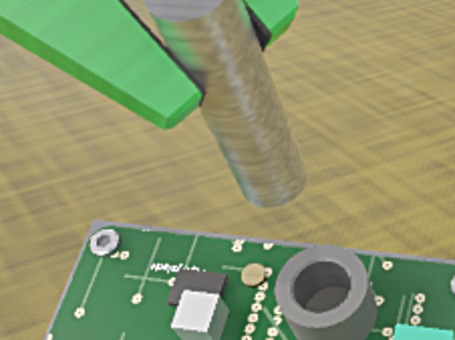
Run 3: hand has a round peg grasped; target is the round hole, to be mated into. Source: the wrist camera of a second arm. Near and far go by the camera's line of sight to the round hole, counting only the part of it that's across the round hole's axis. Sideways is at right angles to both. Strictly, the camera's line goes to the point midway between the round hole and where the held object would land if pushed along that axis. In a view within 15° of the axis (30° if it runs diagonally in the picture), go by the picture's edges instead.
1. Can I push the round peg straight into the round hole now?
Yes. It's lined up and straight, so slide it straight in.
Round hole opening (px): [321, 285]
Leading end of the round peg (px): [273, 179]
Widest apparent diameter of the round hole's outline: 59 px
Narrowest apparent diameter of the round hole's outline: 50 px
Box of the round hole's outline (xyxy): [292, 259, 349, 311]
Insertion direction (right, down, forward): [0.14, 0.45, 0.88]
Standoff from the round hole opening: 33.2 mm
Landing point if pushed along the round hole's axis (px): [320, 284]
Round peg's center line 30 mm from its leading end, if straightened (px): [209, 33]
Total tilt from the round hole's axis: 0.2°
